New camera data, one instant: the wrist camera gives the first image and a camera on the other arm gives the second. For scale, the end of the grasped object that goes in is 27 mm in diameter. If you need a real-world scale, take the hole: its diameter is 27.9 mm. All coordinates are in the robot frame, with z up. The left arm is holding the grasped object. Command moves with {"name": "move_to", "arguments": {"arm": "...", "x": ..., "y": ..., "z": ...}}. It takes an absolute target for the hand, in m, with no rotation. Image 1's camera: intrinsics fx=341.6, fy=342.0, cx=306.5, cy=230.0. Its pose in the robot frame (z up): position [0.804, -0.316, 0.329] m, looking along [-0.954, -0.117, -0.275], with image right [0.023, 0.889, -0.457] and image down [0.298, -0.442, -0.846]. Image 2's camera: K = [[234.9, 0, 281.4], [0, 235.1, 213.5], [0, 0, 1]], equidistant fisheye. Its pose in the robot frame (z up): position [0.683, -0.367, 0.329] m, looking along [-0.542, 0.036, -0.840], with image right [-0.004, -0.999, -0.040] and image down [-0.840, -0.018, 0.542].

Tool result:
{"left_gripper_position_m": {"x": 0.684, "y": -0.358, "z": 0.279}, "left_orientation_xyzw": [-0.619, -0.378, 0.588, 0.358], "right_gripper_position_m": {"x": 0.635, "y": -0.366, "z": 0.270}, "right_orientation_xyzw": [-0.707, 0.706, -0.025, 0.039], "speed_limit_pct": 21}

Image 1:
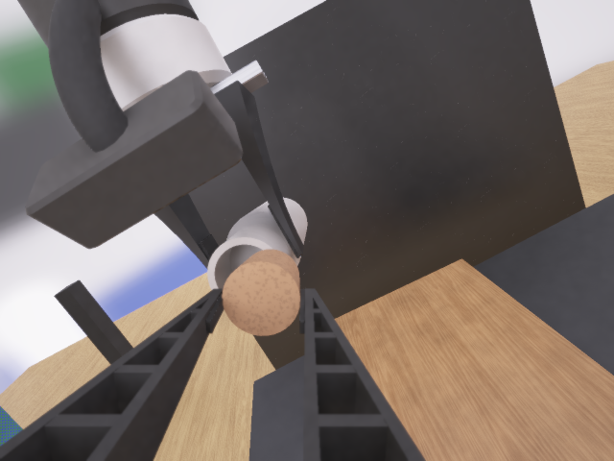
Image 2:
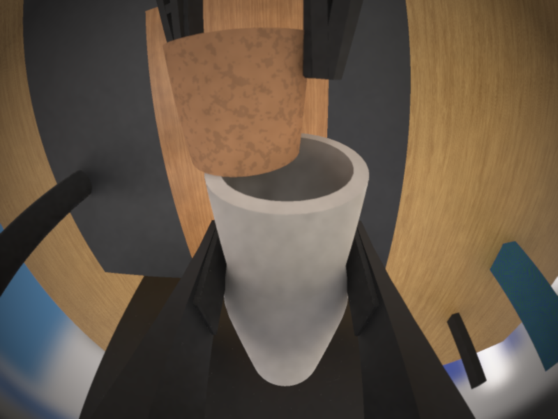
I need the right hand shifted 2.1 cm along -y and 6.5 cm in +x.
{"name": "move_to", "arguments": {"arm": "right", "x": 0.700, "y": -0.387, "z": 0.270}}
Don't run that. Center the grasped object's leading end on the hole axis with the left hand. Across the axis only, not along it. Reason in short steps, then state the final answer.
Now at {"x": 0.684, "y": -0.358, "z": 0.279}
Move by {"x": -0.001, "y": -0.010, "z": 0.005}
x: 0.684 - 0.001 = 0.683
y: -0.358 - 0.010 = -0.368
z: 0.279 + 0.005 = 0.284
So: {"name": "move_to", "arguments": {"arm": "left", "x": 0.683, "y": -0.368, "z": 0.284}}
